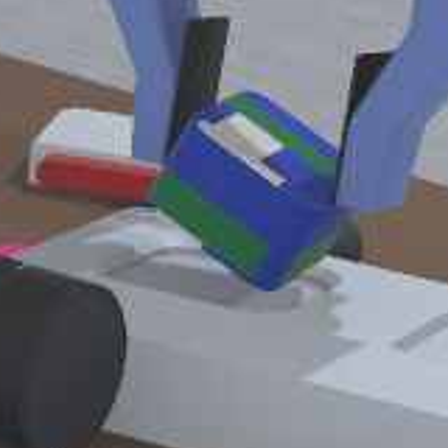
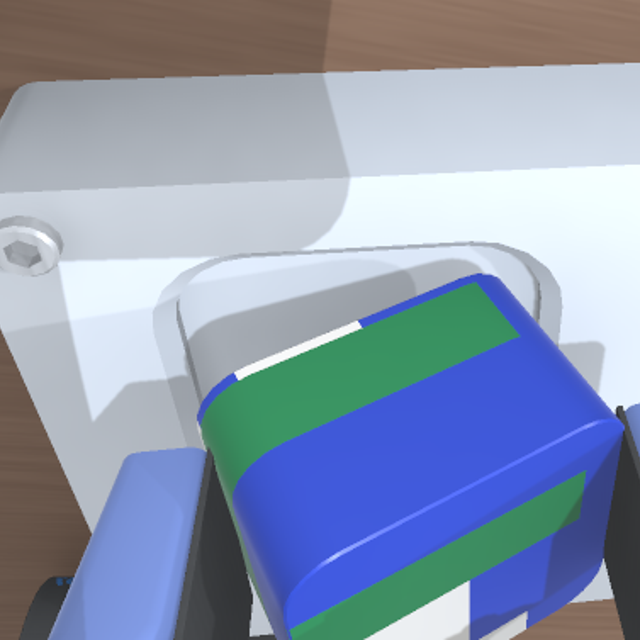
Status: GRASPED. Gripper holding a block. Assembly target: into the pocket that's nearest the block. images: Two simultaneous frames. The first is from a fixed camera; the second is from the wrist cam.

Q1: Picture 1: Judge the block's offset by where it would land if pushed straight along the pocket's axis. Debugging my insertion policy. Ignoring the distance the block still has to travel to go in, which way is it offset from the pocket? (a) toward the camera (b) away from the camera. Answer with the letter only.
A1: b
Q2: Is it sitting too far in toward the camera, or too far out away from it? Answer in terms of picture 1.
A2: Too far out away from it
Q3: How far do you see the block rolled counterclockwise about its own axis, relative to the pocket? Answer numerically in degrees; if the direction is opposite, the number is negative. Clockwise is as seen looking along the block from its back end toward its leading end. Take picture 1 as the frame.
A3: 2
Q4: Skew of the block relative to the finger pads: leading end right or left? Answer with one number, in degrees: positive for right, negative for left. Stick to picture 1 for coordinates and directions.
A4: -24
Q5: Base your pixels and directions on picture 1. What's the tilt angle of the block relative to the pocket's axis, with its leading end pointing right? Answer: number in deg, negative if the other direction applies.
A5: -22
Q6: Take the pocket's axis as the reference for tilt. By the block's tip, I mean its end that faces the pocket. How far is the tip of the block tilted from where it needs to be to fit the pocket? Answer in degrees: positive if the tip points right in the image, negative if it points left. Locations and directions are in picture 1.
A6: -22°
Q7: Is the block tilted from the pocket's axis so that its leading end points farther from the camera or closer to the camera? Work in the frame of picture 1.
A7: farther
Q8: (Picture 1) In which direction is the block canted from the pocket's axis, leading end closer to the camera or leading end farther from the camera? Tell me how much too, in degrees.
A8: farther, 12°
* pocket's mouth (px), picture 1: x=219, y=272
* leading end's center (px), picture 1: x=234, y=230
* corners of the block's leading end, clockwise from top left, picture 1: x=136, y=200, x=204, y=166, x=328, y=259, x=265, y=297
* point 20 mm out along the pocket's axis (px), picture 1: x=232, y=173
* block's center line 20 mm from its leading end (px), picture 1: x=283, y=149
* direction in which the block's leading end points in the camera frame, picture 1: [-0.47, 0.77, 0.42]
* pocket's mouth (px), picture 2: x=369, y=389
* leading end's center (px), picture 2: x=370, y=423
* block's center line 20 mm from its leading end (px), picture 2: x=469, y=585
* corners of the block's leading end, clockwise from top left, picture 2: x=184, y=389, x=506, y=257, x=500, y=447, x=246, y=576
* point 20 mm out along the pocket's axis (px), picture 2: x=373, y=553
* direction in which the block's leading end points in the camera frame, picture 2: [-0.53, -0.58, 0.62]
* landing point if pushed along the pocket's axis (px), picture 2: x=369, y=365
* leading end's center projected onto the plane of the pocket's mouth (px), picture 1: x=229, y=269
